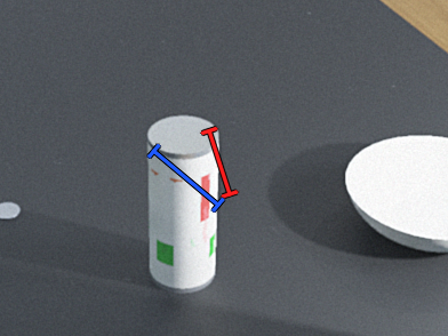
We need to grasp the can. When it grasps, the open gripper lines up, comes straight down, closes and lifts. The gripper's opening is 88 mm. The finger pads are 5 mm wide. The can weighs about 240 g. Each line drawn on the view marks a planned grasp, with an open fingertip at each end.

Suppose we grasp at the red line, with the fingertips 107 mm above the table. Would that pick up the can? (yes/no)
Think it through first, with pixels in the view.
Open fingertips: (209, 130) and (229, 194)
Way in: clear.
The fingers overlap it by 27 mm from their tips.
They meet a corner or a slope.
That's too steep for friction to hold.
Answer: no
